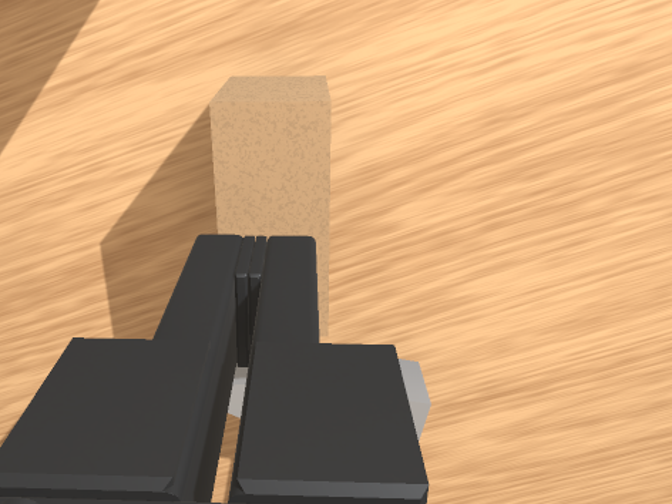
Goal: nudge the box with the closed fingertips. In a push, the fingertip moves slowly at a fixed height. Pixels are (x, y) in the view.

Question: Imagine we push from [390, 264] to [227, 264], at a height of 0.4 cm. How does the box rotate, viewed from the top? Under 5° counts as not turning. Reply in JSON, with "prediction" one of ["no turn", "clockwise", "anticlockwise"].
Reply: {"prediction": "clockwise"}
